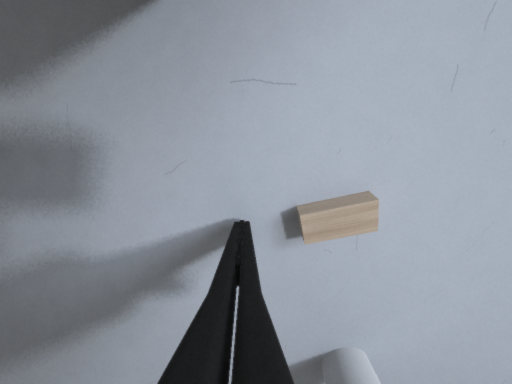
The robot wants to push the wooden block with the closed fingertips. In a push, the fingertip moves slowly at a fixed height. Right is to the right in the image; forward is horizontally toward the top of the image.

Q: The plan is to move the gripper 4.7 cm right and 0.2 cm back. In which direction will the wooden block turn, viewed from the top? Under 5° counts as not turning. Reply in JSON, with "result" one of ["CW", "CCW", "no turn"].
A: {"result": "CCW"}

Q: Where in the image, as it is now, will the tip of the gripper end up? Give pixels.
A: [313, 232]

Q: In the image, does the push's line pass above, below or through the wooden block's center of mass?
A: Below it

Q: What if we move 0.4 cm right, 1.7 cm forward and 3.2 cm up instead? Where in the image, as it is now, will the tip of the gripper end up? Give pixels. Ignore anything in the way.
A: [245, 241]
